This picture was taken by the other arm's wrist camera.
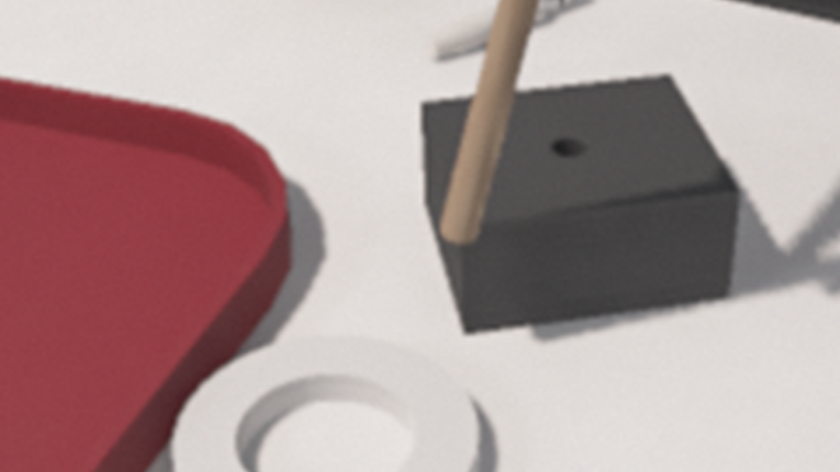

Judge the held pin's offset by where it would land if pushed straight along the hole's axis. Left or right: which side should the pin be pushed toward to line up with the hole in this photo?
right

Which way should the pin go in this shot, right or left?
It should go right.

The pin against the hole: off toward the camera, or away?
toward the camera

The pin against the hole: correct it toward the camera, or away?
away

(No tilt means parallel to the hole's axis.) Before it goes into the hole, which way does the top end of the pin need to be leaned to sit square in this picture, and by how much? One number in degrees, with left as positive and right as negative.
13°

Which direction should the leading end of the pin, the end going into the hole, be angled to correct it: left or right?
right
